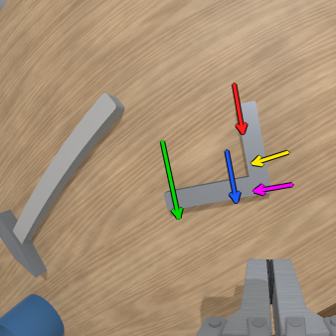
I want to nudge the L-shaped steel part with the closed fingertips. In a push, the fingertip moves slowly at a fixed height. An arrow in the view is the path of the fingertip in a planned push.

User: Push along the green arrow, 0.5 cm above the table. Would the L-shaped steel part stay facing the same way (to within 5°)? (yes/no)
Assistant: no
